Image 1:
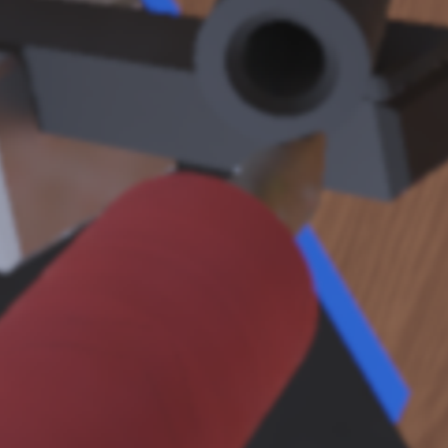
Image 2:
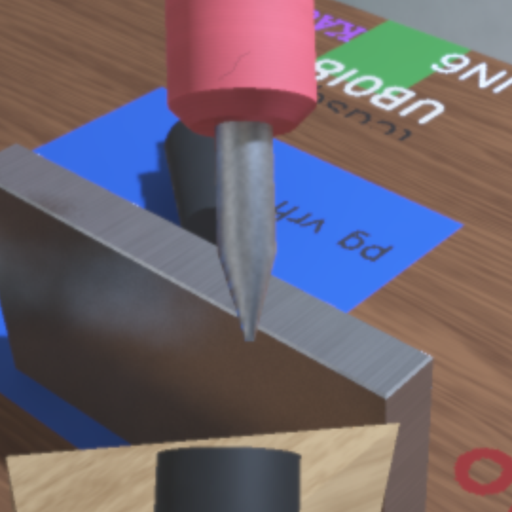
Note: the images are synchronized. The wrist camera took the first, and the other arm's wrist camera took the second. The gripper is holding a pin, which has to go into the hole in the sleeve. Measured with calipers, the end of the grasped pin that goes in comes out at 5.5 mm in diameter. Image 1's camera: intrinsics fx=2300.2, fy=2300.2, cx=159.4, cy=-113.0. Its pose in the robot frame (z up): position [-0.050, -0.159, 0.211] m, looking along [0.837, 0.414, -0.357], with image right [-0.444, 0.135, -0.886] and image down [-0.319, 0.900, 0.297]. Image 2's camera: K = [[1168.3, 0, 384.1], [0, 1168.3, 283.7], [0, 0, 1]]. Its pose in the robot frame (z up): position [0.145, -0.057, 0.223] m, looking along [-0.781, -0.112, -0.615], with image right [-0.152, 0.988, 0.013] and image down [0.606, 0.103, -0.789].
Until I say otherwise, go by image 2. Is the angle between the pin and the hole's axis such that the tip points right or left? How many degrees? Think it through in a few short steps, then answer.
Tip at (249, 341)
20 mm back along its center line: (243, 128)
If it were straight, that would be at (256, 139)
The difference has a component of 13.0 px left
At about 10.57 px/mm, that's 13.0 / 10.57 = 1.2 mm
Its rear end leans asin(1.2 / 20) = 3° that way, so its tip points right
Answer: right, 3°

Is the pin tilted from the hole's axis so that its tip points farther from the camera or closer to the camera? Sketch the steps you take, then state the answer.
Tip at (249, 341)
20 mm back along its center line: (243, 128)
If it were straight, that would be at (256, 139)
The difference has a component of 13.7 px closer to the camera
At about 4.03 px/mm, that's 13.7 / 4.03 = 3.4 mm
Its rear end leans asin(3.4 / 20) = 10° that way, so its tip points farther from the camera
Answer: farther

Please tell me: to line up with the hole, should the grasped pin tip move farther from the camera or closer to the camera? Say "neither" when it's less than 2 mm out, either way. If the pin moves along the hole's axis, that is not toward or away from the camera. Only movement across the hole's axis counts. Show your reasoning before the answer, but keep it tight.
Image 2: tip at (249, 341), hole at (229, 455)
Image 1: tip at (320, 136), hole at (281, 64)
Let g be the gap along the axis, d the offset away from image 2's camera, and s the offset to the right in image 2
s ≈ 1.5 mm
In image 2 it looks 10.5 mm out along the axis: 0.99 g - 0.12 d = 10.5
In image 1 it looks 4.1 mm across the axis (right is positive): 0.8 d + 0.6 s = 4.1
Solving: g = 11.1 mm, d = 4.0 mm
Answer: closer

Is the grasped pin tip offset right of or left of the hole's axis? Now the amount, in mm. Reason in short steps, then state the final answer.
Tip at (249, 341), hole at (229, 455)
Gap along the axis ≈ 11.0 mm
Pushed straight in, it lands at (246, 460)
Its miss has a component of 16.9 px right
Scale that way ≈ 11.43 px/mm
Offset = 16.9 / 11.43 = 1.5 mm
Answer: right, 1.5 mm

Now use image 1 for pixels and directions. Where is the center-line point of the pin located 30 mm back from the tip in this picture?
(147, 352)

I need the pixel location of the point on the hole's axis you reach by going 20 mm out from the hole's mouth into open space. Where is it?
(233, 188)

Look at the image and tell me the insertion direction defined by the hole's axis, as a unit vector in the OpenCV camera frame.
[0.20, -0.31, 0.93]

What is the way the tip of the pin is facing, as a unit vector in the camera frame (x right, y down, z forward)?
[0.37, -0.29, 0.88]

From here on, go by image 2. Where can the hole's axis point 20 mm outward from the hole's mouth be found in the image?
(237, 234)

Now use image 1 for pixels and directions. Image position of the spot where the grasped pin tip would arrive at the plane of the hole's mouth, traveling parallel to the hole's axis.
(341, 71)

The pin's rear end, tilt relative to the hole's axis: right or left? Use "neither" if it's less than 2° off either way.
left

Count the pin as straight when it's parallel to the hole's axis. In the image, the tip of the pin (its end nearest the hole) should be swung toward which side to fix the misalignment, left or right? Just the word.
left
